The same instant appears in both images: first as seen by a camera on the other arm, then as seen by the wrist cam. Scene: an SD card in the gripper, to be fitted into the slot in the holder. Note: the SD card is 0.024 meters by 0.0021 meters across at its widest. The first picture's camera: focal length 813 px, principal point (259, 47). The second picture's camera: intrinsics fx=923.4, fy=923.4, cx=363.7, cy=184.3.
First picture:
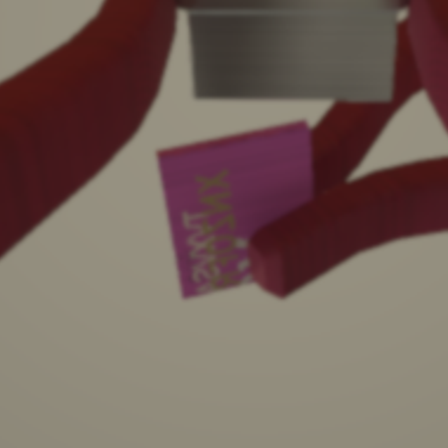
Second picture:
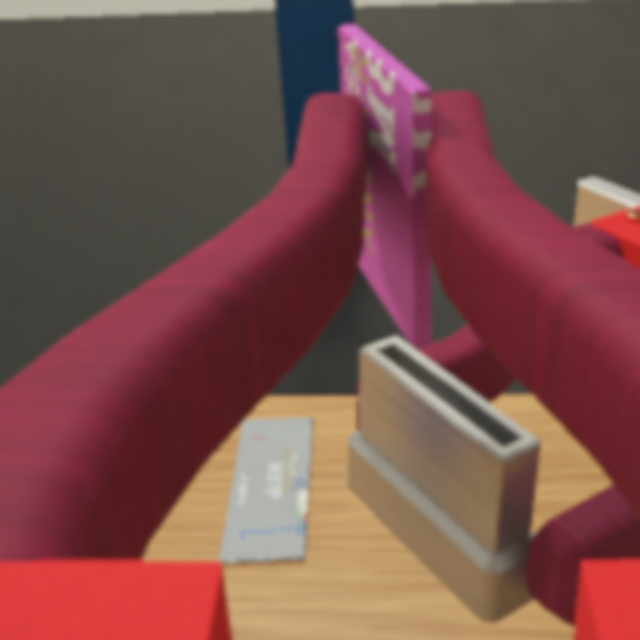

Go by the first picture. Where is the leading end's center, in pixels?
(233, 137)

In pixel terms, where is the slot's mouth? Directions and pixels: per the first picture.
(291, 90)

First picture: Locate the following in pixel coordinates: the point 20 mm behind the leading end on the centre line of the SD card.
(243, 230)

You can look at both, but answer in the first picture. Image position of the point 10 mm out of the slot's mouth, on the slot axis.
(291, 147)

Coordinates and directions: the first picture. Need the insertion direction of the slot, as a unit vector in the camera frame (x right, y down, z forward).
[-0.02, -0.89, -0.46]

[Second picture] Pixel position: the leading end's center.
(386, 295)

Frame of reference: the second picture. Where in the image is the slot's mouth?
(443, 389)

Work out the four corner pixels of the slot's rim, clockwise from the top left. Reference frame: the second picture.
(376, 349), (394, 342), (522, 437), (503, 446)

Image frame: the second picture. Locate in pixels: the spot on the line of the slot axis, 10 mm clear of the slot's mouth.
(448, 319)

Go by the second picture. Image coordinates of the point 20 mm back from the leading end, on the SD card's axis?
(382, 152)

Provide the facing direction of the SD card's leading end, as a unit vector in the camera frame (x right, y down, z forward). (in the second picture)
[0.03, 0.89, 0.45]

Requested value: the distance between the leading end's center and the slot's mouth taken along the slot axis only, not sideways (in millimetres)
10.1

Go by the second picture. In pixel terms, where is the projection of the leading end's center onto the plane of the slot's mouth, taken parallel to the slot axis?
(383, 363)

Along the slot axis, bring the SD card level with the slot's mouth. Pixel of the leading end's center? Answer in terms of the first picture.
(231, 80)

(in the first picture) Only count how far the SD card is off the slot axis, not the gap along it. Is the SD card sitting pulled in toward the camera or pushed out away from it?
Pushed out away from the camera, 3.1 mm.

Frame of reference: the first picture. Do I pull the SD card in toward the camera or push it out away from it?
Pull it in toward the camera, 3.1 mm.

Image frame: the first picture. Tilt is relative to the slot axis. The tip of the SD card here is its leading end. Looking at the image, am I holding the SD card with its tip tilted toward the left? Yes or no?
Yes

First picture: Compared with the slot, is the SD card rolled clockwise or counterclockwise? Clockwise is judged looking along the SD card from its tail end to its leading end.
clockwise

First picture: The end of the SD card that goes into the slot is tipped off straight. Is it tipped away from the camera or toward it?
toward

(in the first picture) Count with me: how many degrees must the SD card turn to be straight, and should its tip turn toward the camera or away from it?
5 degrees, away from the camera.

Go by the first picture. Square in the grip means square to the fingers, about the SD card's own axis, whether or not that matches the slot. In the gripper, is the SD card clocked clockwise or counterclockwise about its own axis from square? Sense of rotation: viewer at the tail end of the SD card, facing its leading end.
counterclockwise
